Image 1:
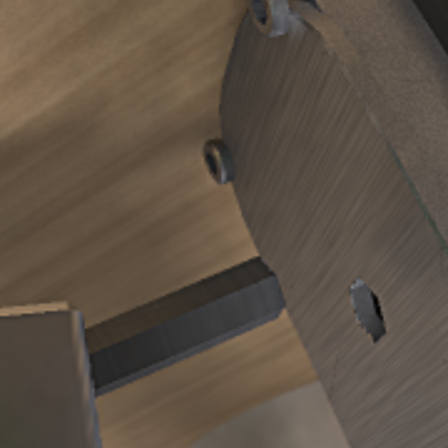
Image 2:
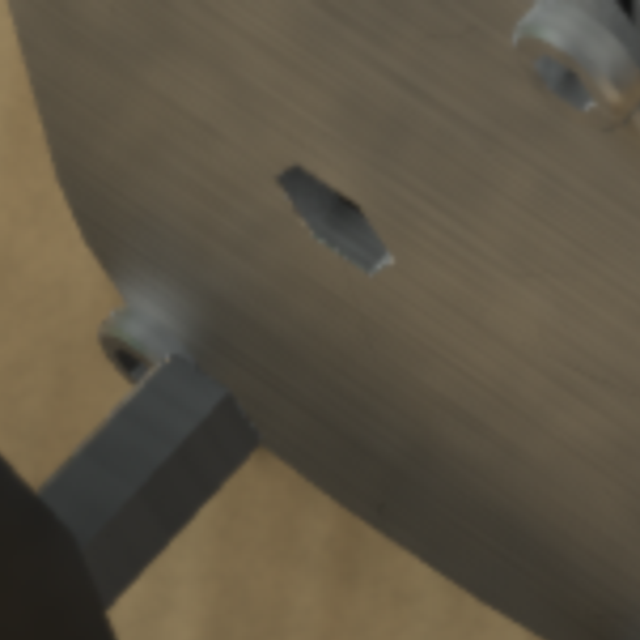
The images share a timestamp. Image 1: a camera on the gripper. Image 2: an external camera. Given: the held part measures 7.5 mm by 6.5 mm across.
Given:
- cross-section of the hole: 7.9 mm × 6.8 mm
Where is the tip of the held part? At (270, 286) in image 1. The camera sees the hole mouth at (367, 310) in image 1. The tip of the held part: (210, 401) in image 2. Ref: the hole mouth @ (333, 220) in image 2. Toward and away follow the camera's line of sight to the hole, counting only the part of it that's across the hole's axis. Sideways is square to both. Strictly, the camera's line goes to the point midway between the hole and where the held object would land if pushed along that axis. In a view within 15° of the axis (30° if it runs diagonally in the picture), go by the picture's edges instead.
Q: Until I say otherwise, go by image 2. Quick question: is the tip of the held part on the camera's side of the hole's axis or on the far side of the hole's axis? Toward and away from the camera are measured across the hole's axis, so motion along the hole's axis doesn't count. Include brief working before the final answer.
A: Image 2: tip at (210, 401), hole at (333, 220)
Image 1: tip at (270, 286), hole at (367, 310)
Let g be the gap along the axis, d the offset away from image 2's camera, and s the offset to the right in image 2
s ≈ 1.6 mm
In image 2 it looks 11.3 mm out along the axis: 0.94 g + 0.35 d = 11.3
In image 1 it looks -6.5 mm across the axis (down is positive): -0.97 d - 0.23 s = -6.5
Solving: g = 9.7 mm, d = 6.3 mm
=> far side

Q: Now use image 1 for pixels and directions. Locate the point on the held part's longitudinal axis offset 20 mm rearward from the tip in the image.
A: (107, 356)

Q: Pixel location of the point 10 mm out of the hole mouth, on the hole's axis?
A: (290, 341)

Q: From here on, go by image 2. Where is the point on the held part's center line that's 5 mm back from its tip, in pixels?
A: (148, 467)

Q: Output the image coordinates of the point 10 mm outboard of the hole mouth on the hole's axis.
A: (209, 355)

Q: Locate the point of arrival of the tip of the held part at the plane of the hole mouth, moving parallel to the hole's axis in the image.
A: (328, 271)

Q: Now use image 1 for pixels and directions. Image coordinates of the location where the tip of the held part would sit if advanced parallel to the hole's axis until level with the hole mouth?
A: (345, 257)

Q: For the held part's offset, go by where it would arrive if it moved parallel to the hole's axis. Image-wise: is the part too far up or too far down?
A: Too far up

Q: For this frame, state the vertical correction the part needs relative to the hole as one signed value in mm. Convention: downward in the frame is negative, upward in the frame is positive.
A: -6.5 mm
